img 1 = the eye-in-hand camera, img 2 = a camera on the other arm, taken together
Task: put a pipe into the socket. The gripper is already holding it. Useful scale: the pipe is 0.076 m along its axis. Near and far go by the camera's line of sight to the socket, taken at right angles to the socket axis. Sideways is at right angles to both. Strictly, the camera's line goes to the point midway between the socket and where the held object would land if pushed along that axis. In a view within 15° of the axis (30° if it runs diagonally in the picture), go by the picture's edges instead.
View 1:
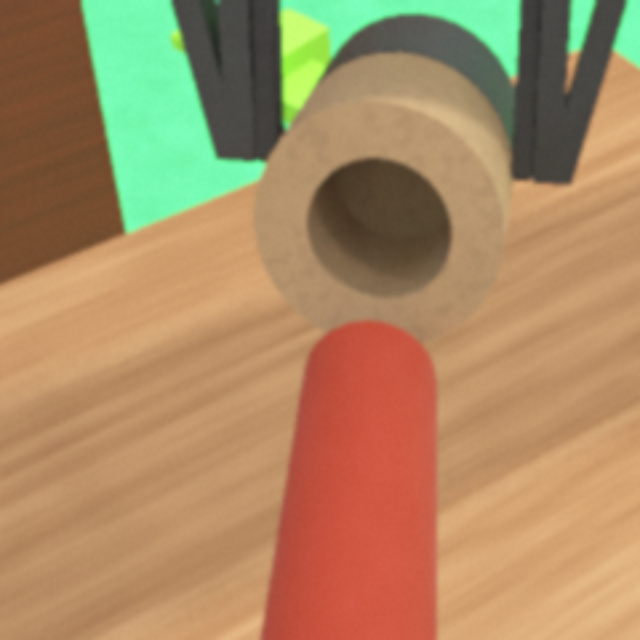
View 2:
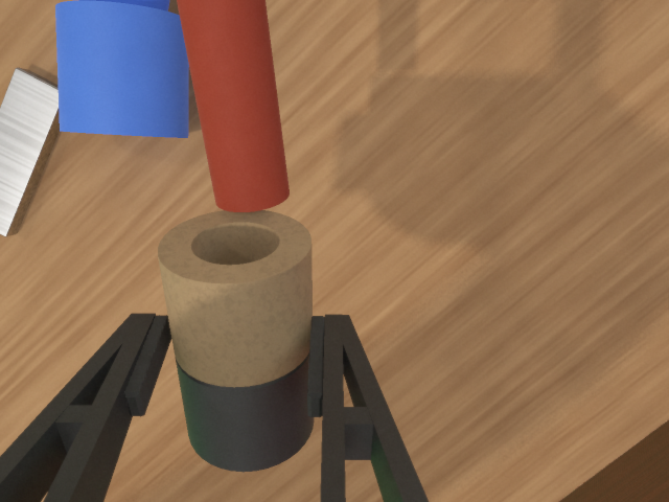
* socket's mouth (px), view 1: [379, 231]
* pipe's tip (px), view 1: [370, 382]
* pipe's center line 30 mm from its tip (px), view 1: [356, 556]
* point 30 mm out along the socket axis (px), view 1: [330, 368]
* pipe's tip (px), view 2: [252, 196]
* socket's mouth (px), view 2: [235, 242]
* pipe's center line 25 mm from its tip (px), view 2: [227, 40]
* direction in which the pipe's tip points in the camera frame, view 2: [0.08, 0.88, 0.47]
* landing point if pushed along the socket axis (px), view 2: [253, 200]
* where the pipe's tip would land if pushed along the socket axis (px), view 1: [371, 379]
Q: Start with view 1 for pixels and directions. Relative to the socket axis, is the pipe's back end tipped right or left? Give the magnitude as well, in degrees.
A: right, 5 degrees
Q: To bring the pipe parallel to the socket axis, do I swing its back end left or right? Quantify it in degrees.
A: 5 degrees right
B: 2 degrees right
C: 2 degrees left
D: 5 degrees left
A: D
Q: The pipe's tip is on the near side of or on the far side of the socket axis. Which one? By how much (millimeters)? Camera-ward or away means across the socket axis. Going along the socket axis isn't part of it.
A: far side, 13.9 mm
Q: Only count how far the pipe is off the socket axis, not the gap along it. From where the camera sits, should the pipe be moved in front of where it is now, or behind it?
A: in front
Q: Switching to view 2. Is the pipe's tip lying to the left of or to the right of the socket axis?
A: right
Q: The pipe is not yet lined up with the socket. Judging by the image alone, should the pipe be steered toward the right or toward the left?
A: Toward the left
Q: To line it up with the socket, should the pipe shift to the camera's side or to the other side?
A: the camera's side
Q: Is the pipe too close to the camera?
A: No.
